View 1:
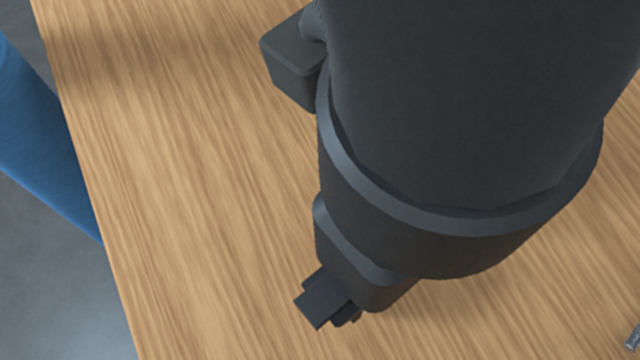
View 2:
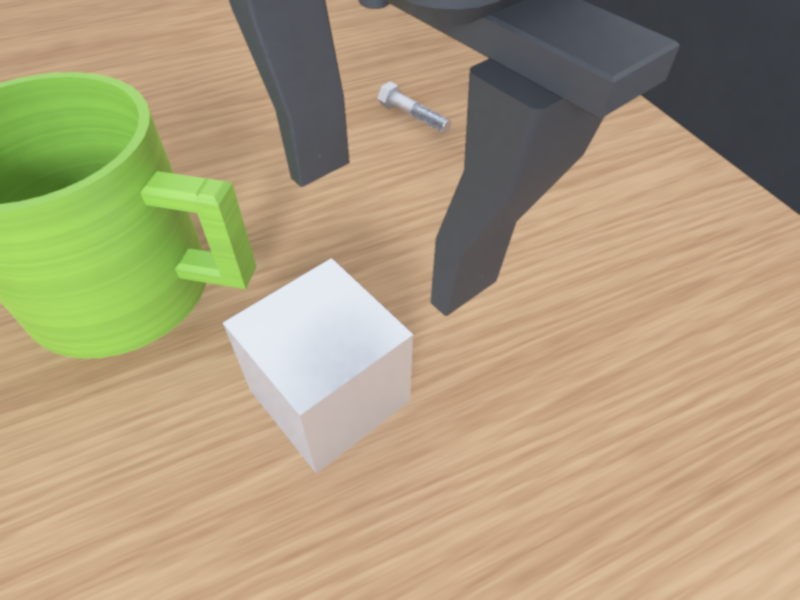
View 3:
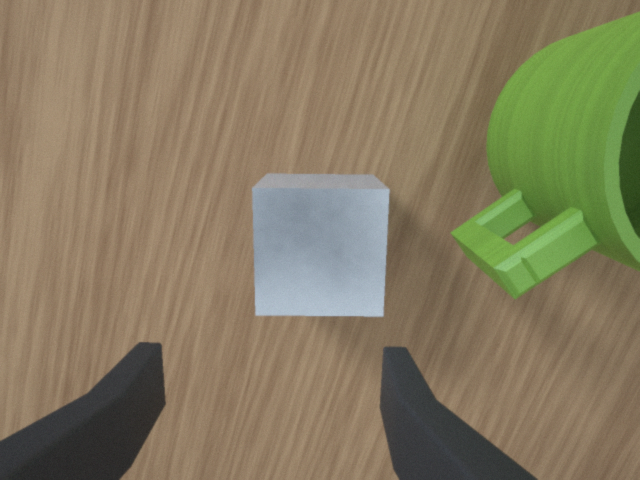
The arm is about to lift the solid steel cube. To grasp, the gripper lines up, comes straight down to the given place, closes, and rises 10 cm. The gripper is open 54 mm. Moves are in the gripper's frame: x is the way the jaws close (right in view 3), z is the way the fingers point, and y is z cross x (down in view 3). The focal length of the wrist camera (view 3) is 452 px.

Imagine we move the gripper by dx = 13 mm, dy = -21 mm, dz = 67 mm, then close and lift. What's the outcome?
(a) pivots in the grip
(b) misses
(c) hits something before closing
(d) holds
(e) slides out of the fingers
d

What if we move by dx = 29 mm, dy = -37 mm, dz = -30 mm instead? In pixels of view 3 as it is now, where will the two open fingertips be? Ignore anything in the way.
(268, 276) and (595, 282)

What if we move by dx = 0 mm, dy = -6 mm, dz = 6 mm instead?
(170, 340) and (379, 344)
